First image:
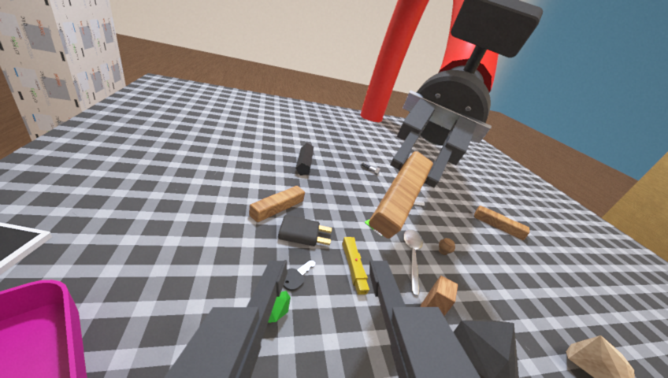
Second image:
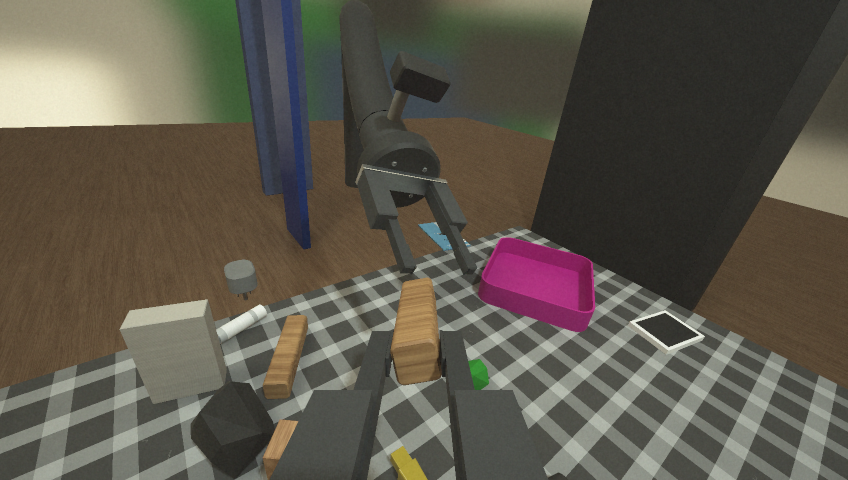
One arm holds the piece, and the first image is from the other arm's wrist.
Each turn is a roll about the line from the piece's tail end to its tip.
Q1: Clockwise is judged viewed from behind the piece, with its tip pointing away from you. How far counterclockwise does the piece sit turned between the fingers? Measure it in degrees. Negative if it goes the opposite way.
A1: 11
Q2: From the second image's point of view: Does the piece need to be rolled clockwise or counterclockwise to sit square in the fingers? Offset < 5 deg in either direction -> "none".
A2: clockwise
